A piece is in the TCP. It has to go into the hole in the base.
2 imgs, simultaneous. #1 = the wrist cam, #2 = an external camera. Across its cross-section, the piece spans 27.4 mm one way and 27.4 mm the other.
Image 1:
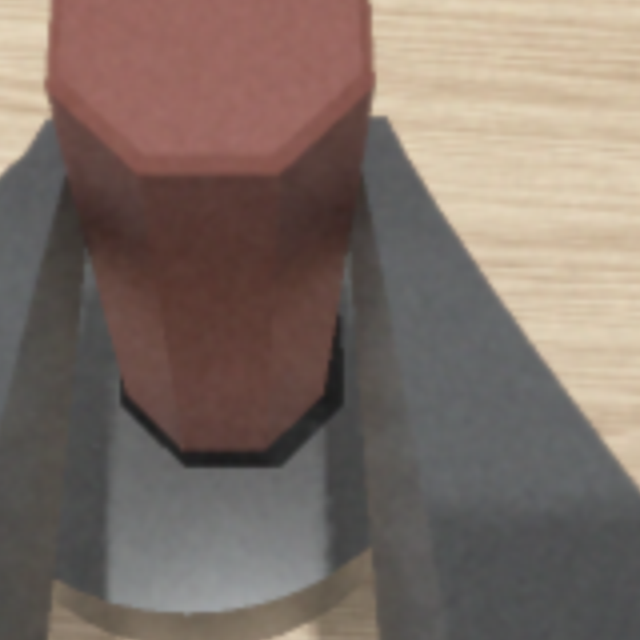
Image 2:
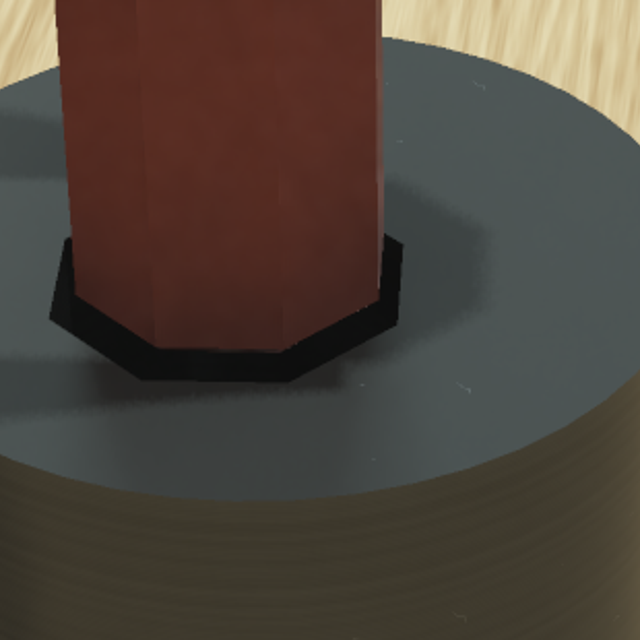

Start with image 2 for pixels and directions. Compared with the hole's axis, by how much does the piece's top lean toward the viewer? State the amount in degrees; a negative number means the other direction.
-0.1

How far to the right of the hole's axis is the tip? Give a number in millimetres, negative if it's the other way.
0

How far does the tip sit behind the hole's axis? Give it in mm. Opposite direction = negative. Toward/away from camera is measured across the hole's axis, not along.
1

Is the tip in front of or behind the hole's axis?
behind

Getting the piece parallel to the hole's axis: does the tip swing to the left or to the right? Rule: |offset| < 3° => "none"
none
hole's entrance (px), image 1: [232, 360]
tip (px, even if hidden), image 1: [224, 358]
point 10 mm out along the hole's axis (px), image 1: [231, 337]
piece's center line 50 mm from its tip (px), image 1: [218, 216]
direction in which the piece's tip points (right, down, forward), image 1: [0.00, 0.44, 0.90]
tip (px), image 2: [232, 273]
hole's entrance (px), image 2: [228, 281]
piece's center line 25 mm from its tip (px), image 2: [222, 34]
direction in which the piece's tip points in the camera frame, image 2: [0.02, 0.77, 0.63]
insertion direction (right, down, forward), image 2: [0.03, 0.77, 0.63]
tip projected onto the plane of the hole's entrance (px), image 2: [232, 274]
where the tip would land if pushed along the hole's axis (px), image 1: [224, 358]

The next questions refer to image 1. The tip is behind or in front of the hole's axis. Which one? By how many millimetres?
0 mm
